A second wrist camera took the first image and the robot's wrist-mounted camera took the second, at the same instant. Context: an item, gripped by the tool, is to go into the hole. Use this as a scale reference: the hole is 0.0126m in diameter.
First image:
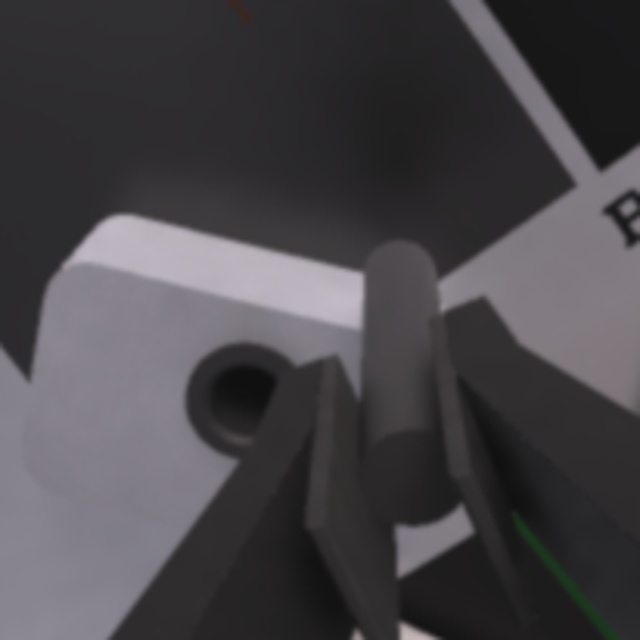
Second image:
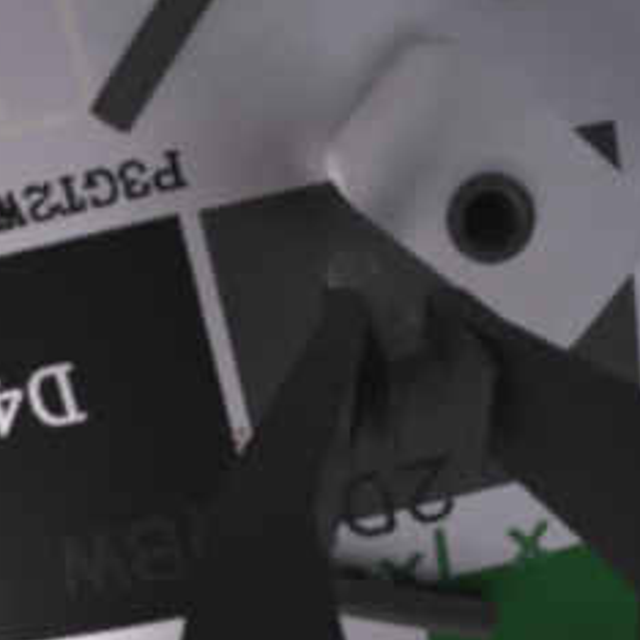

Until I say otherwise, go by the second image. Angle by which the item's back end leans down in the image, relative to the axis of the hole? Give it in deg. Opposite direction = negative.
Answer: 0
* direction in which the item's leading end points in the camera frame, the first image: [0.00, -0.17, 0.99]
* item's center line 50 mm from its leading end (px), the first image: [409, 413]
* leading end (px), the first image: [399, 275]
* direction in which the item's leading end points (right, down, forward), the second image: [0.00, -0.29, 0.96]
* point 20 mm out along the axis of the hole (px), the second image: [520, 240]
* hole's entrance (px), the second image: [492, 219]
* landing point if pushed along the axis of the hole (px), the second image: [350, 271]
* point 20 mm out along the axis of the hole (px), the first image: [232, 461]
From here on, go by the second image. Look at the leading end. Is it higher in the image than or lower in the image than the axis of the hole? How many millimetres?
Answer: lower, 11.8 mm
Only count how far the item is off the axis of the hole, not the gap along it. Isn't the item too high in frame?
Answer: No
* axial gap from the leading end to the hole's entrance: 2.0 mm
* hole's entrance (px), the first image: [247, 404]
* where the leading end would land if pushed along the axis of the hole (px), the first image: [399, 271]
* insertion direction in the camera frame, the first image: [0.00, -0.17, 0.99]
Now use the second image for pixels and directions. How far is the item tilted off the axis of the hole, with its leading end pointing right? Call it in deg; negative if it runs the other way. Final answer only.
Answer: 0
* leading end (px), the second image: [352, 273]
